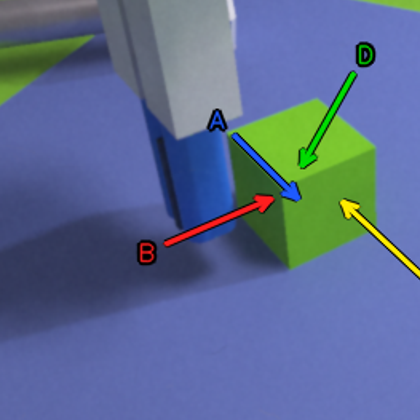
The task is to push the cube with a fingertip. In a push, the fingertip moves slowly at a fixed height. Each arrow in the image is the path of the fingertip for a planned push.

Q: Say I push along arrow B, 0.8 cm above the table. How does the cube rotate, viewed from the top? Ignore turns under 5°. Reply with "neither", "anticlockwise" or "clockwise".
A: clockwise
